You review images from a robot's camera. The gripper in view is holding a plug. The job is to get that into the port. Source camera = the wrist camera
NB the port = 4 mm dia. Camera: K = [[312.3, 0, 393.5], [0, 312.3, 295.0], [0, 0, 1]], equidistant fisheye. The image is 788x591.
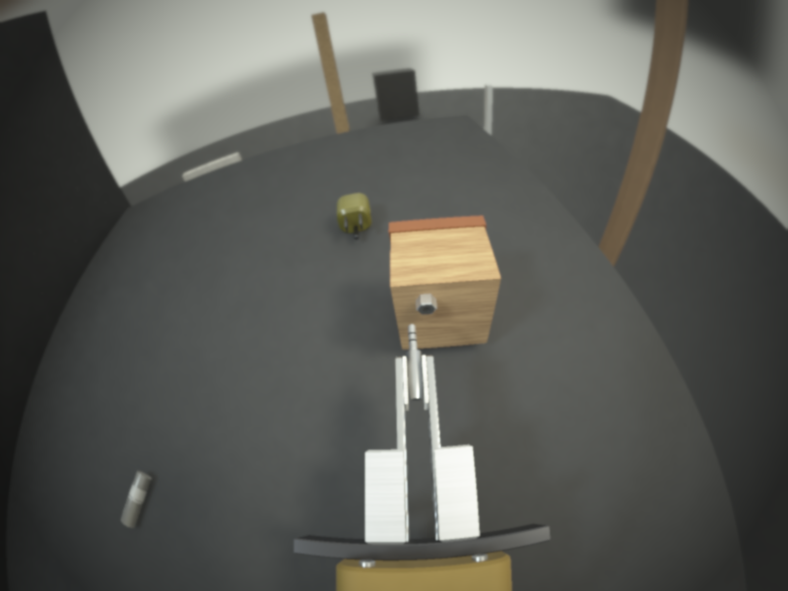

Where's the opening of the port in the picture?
(426, 309)
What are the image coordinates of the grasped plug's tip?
(411, 325)
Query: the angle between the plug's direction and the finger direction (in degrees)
0.4
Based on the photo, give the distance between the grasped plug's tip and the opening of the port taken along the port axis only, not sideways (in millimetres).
9
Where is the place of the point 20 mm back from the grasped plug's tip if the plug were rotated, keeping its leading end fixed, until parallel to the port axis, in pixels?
(413, 364)
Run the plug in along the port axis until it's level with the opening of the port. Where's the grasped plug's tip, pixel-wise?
(411, 309)
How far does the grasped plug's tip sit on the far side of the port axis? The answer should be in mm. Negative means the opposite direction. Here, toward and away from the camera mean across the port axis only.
-1
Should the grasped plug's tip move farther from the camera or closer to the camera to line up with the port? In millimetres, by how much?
1 mm farther
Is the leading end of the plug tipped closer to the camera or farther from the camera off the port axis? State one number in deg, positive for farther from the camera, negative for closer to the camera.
-2.8
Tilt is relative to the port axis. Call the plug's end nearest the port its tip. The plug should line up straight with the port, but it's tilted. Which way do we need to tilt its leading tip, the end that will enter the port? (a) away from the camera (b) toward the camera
a
